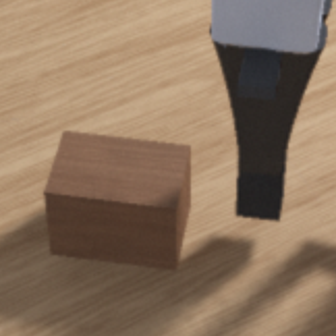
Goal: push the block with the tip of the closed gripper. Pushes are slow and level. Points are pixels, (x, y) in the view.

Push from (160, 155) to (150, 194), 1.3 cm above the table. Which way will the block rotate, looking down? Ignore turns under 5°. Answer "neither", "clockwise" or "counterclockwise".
clockwise
